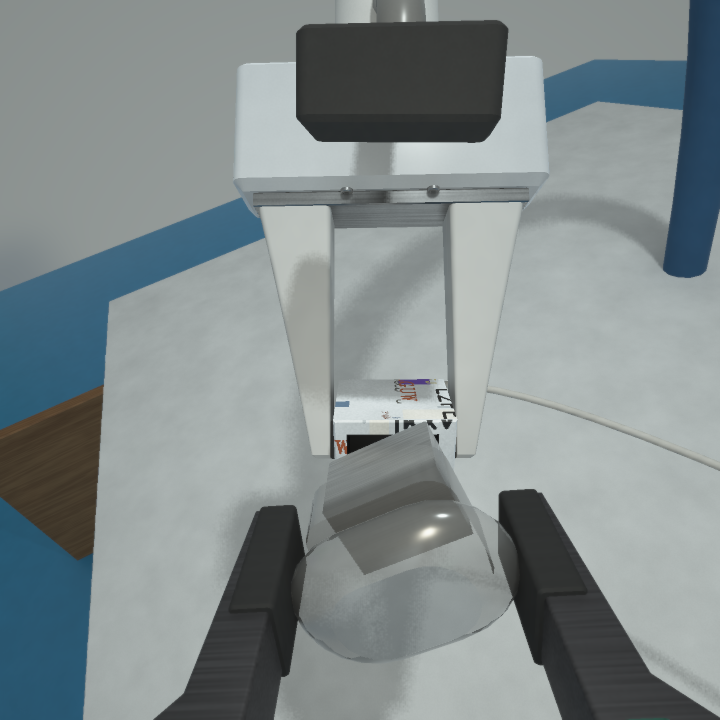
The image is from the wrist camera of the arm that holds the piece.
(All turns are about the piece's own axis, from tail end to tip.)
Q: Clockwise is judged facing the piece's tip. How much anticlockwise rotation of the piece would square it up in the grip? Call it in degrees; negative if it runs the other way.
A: +22
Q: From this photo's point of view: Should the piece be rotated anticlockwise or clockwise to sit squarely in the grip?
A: Clockwise
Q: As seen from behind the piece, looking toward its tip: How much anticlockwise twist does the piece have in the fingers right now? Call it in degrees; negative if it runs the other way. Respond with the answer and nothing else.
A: +22
